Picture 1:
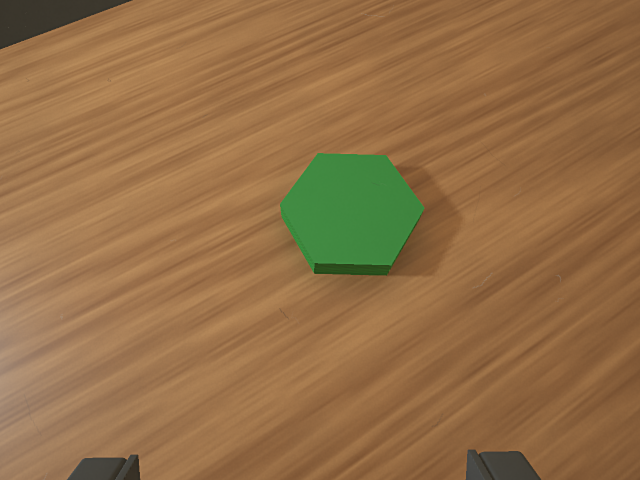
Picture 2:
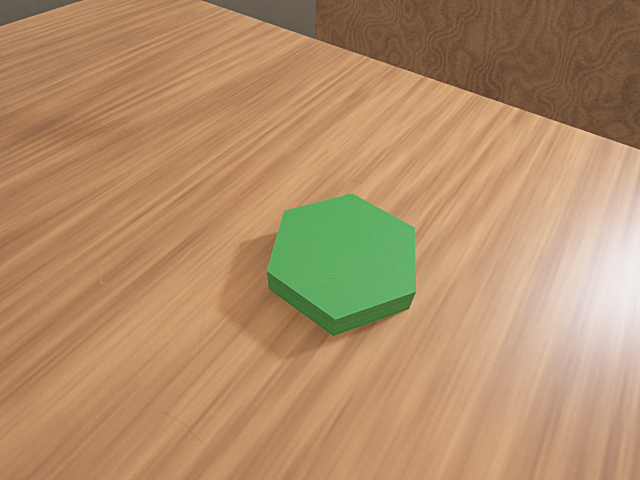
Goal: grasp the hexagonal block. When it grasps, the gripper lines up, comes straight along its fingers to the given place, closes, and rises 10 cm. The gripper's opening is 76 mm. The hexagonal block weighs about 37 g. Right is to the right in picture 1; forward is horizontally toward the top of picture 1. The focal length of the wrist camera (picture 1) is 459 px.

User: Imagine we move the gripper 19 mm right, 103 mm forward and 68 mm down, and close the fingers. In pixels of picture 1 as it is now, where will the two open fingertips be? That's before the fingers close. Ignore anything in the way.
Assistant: (268, 222) and (431, 222)

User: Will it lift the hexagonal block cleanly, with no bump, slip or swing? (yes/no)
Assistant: no
